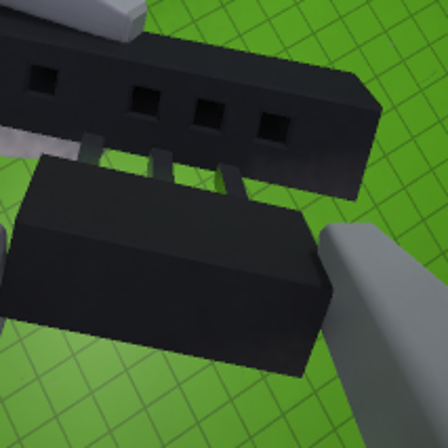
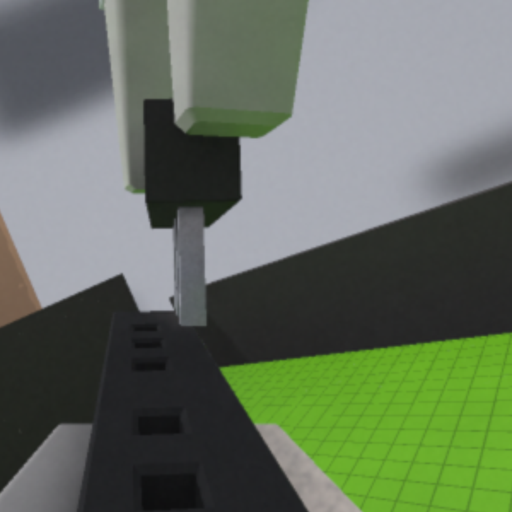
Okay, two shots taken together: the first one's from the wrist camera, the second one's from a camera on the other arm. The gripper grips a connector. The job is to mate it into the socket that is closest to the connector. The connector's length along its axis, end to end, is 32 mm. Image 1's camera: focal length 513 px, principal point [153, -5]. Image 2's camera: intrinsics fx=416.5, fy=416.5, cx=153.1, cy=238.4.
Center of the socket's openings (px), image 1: [208, 115]
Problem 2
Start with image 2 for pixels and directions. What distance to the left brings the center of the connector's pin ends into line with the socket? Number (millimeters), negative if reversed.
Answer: +7.3
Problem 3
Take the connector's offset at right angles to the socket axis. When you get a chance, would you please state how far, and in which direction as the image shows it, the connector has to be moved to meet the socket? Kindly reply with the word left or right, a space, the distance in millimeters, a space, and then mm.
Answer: left 7.3 mm
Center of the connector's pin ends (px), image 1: [159, 158]
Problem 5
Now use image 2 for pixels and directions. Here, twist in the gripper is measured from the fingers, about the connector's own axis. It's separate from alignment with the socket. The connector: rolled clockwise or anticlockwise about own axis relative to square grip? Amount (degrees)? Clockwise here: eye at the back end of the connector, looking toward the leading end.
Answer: Clockwise, 13°
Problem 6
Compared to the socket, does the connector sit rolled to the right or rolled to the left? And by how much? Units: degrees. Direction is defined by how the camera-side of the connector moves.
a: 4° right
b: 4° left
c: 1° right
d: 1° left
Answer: b
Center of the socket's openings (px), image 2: [148, 342]
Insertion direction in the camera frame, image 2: [0.01, 1.00, 0.04]
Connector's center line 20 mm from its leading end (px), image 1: [162, 235]
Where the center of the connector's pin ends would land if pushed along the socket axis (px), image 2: [187, 353]
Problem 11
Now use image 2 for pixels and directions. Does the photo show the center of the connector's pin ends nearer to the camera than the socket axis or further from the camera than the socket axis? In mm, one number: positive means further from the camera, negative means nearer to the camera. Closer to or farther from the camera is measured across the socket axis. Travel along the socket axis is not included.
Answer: -6.8
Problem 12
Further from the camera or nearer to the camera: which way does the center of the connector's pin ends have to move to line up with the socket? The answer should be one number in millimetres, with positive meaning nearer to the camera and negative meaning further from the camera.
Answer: -6.8
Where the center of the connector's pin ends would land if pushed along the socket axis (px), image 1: [162, 140]
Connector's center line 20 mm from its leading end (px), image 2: [184, 202]
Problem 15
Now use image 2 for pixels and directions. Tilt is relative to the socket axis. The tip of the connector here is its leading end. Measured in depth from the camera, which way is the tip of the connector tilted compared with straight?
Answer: Toward the camera
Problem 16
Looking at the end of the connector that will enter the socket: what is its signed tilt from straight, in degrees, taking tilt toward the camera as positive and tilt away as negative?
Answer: 6°
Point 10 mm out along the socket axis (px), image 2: [147, 291]
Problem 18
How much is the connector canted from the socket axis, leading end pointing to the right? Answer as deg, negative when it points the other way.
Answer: +1
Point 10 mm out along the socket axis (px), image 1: [209, 141]
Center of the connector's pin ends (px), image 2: [187, 315]
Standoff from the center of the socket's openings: 6.9 mm
